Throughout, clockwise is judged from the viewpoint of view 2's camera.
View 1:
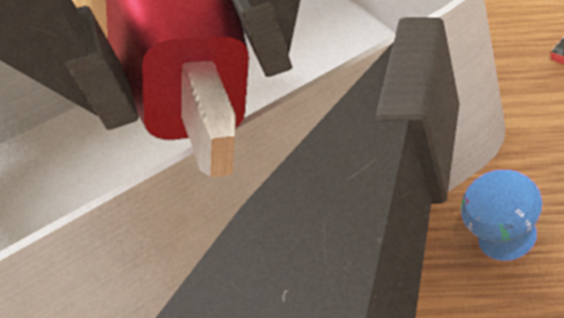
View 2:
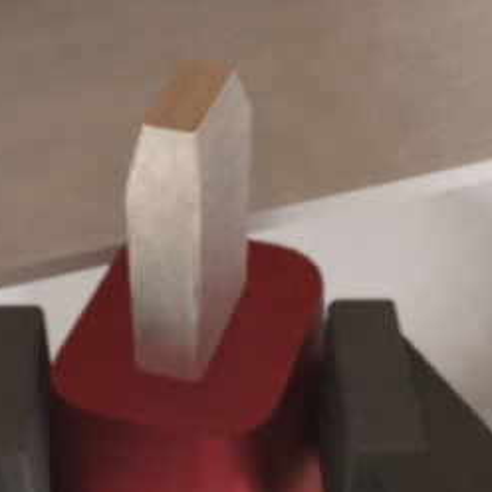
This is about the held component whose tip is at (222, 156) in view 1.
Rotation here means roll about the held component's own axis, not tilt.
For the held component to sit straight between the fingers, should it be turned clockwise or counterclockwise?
counterclockwise

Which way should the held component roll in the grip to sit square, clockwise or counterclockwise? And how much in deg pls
19.2 degrees counterclockwise
